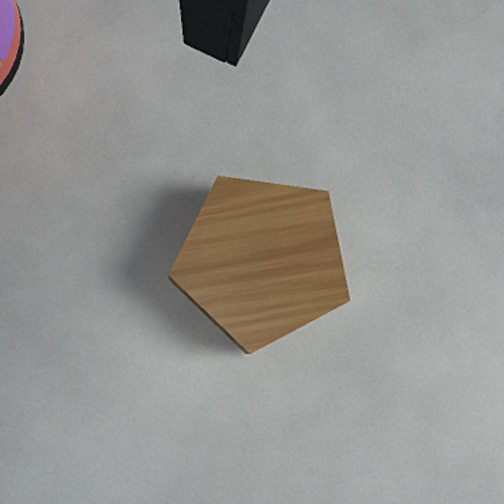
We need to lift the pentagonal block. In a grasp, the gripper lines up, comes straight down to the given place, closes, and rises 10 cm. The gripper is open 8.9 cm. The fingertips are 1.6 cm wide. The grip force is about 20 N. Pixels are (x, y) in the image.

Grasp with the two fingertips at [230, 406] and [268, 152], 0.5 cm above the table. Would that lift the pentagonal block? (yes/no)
yes
